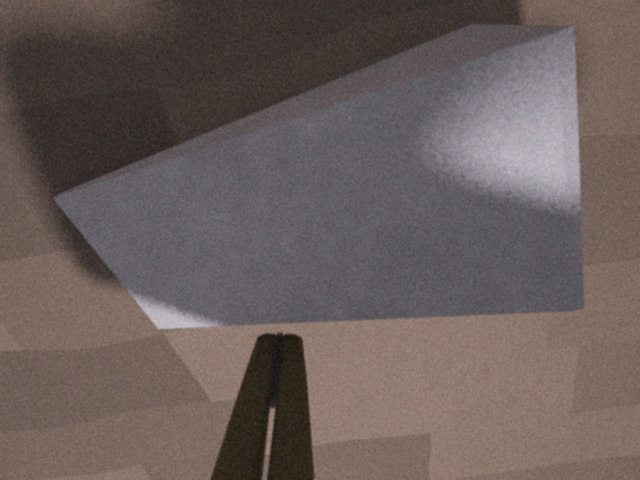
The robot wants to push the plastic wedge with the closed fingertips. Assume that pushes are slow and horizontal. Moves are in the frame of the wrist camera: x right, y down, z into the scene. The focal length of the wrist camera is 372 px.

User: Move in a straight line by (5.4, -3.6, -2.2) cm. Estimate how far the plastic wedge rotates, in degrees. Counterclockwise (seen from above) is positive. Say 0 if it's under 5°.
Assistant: 10

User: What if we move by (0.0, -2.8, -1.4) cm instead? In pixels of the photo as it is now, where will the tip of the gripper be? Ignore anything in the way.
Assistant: (274, 243)
